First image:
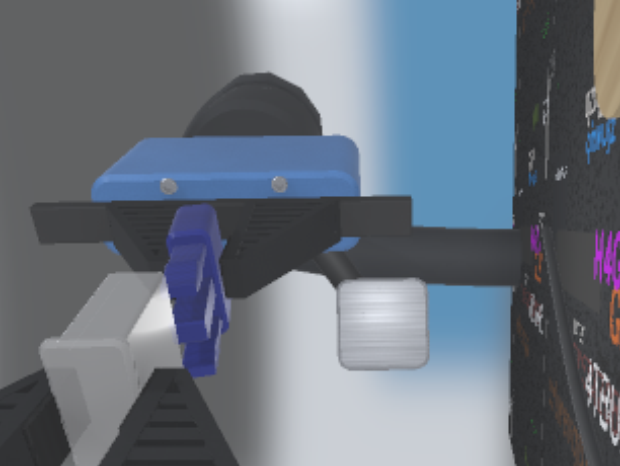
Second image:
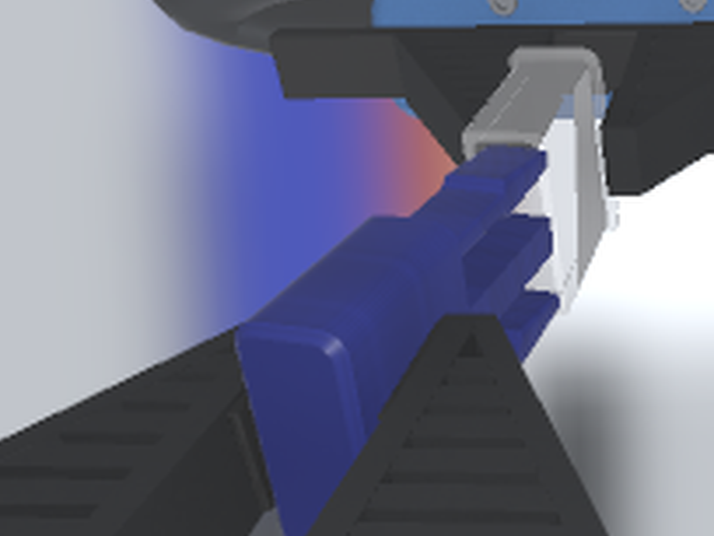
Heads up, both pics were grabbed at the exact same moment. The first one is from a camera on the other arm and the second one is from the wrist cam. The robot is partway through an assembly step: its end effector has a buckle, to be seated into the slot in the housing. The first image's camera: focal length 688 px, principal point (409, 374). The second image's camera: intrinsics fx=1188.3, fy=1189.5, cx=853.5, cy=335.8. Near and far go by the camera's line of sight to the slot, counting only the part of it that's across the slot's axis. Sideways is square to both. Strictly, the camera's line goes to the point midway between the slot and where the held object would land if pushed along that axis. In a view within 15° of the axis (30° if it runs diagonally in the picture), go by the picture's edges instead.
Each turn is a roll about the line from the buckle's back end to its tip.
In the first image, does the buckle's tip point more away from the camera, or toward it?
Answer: toward
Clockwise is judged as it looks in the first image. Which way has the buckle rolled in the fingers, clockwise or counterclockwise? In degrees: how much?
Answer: counterclockwise, 3°
